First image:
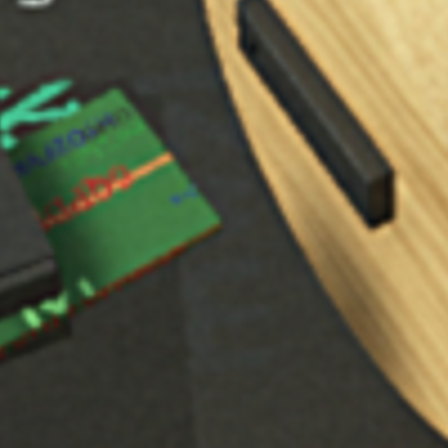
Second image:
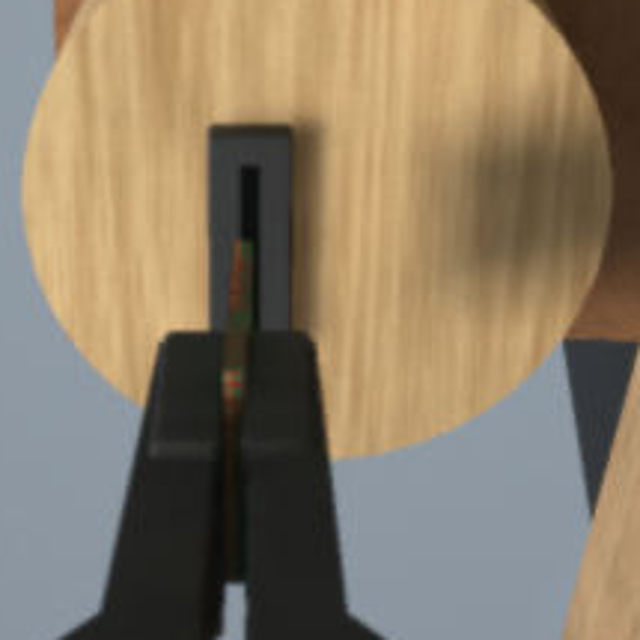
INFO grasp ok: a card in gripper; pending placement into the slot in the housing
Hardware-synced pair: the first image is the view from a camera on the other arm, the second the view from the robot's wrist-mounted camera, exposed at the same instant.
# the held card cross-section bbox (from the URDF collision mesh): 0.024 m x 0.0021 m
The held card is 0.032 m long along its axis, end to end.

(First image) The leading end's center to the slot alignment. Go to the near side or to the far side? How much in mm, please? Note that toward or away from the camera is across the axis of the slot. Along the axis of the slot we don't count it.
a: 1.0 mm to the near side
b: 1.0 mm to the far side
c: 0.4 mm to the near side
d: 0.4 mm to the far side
a
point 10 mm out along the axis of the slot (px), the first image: (228, 149)
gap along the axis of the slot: 16.8 mm
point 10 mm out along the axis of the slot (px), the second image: (247, 288)
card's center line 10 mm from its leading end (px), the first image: (99, 197)
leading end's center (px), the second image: (243, 333)
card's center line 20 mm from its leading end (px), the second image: (238, 418)
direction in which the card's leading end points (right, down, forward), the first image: [0.84, -0.47, 0.29]

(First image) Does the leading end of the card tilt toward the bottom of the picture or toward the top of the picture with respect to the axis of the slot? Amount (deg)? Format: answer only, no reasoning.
3° up
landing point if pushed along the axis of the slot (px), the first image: (290, 99)
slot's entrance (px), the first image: (300, 114)
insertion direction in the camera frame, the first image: [0.87, -0.43, 0.26]
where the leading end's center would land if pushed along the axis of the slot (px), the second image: (246, 268)

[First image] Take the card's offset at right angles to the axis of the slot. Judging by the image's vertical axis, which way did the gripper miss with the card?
Up

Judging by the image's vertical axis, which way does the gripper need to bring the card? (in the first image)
Down
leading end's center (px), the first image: (170, 157)
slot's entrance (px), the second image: (249, 252)
